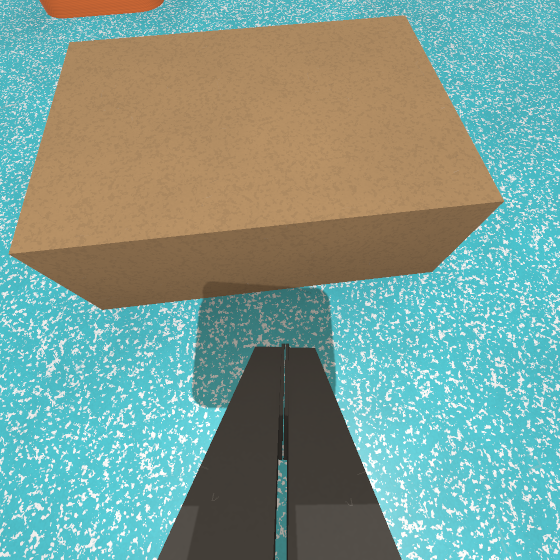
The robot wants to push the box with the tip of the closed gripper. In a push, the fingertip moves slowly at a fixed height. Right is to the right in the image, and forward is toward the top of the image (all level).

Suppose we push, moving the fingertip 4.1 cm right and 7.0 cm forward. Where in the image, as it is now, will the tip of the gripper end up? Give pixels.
(392, 175)

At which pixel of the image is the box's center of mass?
(256, 160)

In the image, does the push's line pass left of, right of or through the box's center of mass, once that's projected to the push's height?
Right of it

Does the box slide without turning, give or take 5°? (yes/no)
no

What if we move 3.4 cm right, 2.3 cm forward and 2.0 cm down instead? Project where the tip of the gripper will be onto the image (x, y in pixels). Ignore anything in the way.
(374, 310)

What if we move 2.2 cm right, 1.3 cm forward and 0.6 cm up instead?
(361, 314)

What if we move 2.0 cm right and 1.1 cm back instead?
(358, 406)

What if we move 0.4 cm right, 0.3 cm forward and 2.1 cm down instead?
(294, 364)
